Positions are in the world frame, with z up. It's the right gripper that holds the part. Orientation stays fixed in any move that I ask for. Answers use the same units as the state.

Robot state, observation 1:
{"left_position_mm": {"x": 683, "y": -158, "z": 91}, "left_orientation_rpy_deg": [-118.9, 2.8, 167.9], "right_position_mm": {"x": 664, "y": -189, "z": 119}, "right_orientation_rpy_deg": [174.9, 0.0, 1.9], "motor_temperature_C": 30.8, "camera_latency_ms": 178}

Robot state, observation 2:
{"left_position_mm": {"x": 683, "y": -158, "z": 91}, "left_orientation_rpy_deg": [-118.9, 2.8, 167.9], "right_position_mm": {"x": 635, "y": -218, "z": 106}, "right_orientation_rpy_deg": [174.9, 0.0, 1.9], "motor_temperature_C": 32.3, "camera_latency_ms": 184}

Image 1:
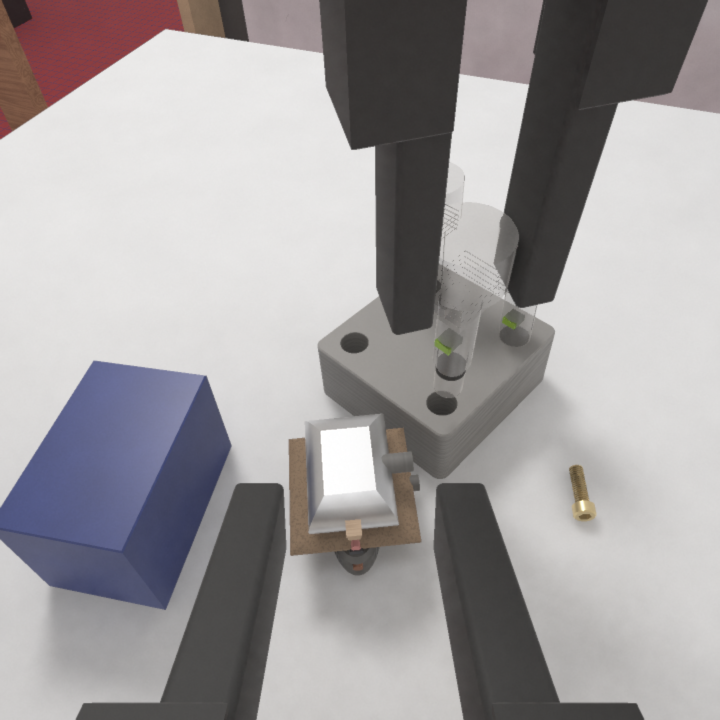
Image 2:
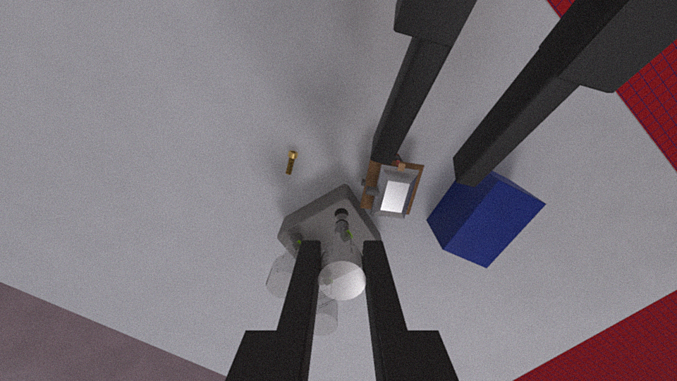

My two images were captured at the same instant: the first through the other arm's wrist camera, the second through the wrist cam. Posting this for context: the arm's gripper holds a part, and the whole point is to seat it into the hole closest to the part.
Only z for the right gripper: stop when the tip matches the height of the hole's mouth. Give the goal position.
{"x": 635, "y": -218, "z": 88}
